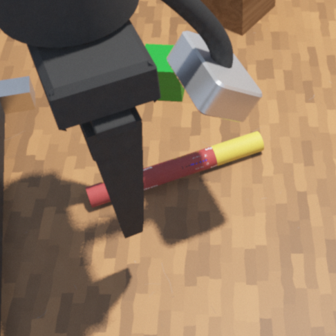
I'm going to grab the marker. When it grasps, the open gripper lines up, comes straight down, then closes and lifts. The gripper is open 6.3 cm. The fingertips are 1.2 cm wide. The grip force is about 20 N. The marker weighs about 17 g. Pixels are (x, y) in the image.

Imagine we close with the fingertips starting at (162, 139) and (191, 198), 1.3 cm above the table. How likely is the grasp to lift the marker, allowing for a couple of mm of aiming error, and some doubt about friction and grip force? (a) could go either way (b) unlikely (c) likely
a
